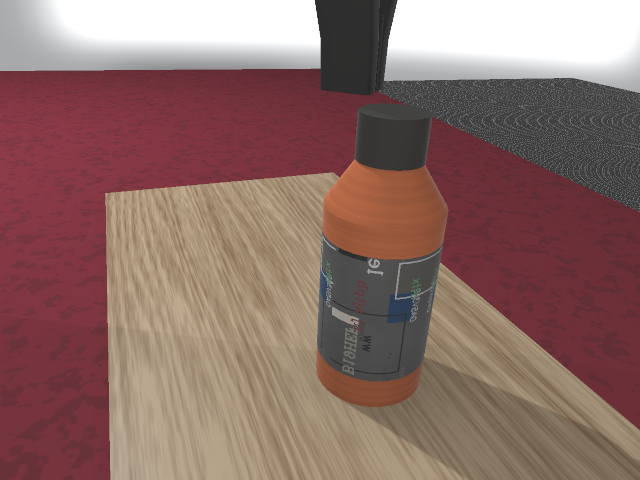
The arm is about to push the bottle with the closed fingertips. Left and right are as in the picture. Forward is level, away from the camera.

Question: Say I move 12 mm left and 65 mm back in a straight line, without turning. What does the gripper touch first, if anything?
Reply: Nothing
